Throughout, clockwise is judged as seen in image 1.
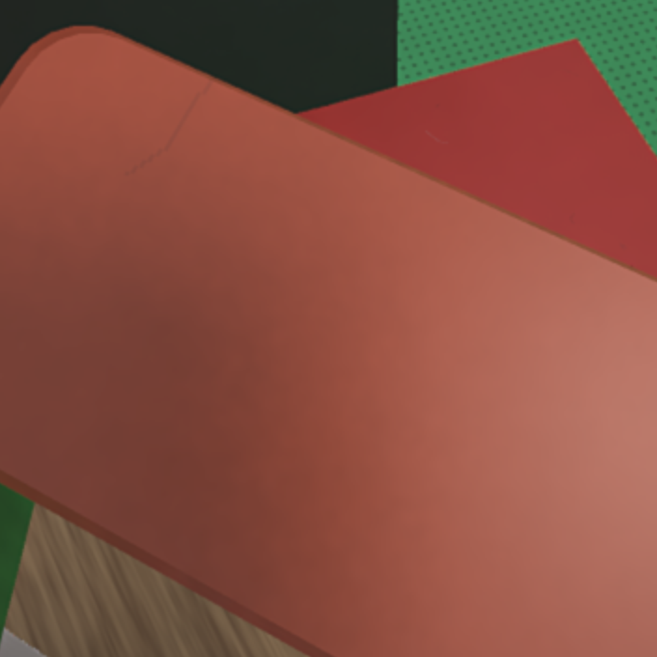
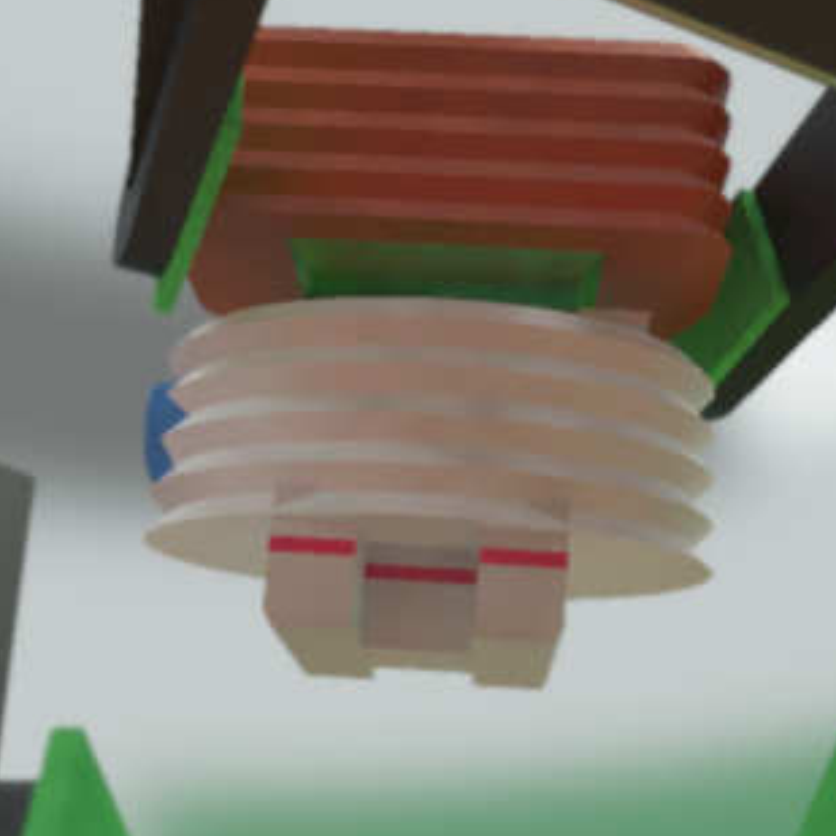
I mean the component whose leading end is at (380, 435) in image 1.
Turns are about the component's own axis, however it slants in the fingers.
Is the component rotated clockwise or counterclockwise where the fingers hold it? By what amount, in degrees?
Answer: 26° clockwise

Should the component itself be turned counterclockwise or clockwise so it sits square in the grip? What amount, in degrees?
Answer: 26° counterclockwise
